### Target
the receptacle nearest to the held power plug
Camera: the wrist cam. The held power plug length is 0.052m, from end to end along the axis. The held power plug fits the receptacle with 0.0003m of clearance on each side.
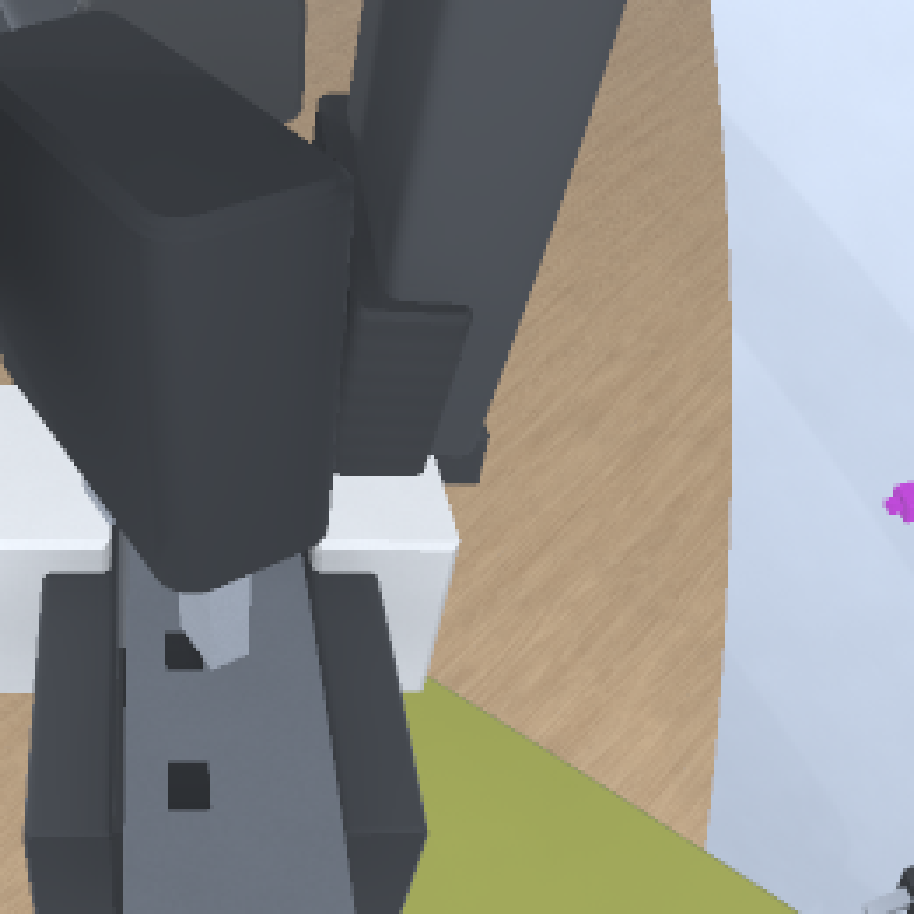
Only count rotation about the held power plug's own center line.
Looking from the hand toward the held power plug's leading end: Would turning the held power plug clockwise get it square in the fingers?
yes
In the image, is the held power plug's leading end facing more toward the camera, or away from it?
away
